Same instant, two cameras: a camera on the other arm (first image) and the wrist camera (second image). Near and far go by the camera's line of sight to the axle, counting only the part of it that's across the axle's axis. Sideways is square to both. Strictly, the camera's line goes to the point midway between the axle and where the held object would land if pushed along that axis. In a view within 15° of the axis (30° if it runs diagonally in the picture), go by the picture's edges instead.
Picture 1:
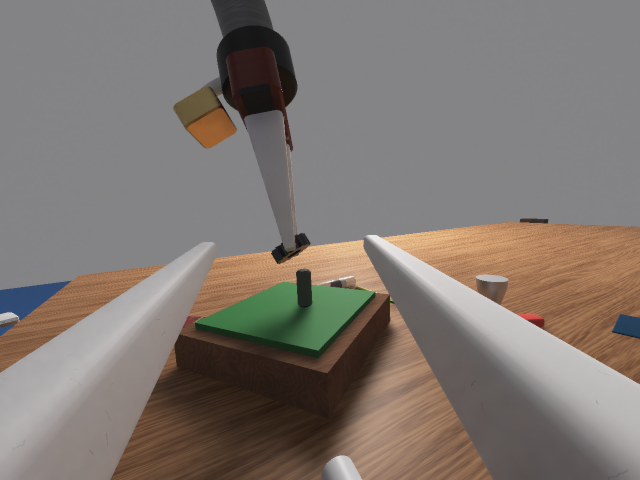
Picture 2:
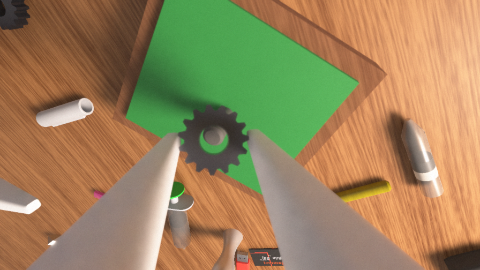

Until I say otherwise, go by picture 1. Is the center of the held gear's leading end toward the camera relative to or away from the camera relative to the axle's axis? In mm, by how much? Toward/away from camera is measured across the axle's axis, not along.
away, 5.7 mm

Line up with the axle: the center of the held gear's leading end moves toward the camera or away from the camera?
toward

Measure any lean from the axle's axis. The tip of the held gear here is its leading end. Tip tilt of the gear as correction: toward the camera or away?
As correction, the tip should be tilted 19.4° away from the camera.

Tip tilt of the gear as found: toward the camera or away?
As found, the tip is tilted 19.4° toward the camera.

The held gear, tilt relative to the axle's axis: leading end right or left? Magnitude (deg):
right, 28.4°

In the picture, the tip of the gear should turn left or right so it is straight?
left

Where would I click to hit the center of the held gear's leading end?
x=294, y=253

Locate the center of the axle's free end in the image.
x=303, y=269

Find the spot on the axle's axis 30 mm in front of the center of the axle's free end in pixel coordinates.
x=301, y=235

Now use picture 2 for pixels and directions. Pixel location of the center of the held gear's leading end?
x=213, y=139

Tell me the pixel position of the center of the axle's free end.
x=212, y=137

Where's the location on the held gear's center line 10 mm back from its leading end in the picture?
x=213, y=139

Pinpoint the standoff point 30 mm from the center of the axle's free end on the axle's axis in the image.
x=194, y=168

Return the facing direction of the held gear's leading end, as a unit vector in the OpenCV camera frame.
[-0.10, 0.01, 1.00]

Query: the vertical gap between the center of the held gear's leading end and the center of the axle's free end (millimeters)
13.6 mm

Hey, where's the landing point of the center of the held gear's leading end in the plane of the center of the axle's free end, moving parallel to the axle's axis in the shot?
x=220, y=127

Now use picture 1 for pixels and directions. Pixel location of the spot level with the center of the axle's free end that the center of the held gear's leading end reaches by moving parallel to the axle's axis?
x=295, y=268
